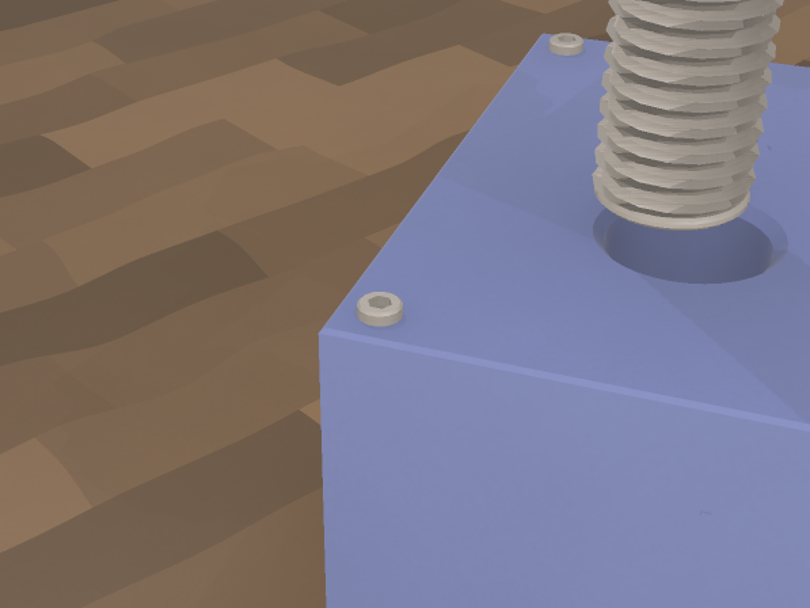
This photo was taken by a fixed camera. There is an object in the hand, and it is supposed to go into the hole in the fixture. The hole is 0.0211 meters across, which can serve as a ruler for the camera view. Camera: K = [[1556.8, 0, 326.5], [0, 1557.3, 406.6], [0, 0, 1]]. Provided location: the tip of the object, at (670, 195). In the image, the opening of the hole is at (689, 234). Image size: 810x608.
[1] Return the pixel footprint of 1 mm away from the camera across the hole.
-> 3.8
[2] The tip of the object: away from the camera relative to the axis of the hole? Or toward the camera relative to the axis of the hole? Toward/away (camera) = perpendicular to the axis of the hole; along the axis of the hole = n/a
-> away
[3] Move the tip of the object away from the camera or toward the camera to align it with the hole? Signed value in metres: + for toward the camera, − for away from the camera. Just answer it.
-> 0.002
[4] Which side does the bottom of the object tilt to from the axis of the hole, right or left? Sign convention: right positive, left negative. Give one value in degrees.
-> 0
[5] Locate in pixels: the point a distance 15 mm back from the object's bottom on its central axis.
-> (685, 83)
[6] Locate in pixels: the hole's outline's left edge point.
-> (604, 226)
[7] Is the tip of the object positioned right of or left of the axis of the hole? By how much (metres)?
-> left, 0.003 m
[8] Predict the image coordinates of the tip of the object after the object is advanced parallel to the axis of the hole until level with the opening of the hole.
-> (667, 223)
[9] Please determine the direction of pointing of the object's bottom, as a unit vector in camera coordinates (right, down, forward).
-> [0.01, 0.82, 0.58]
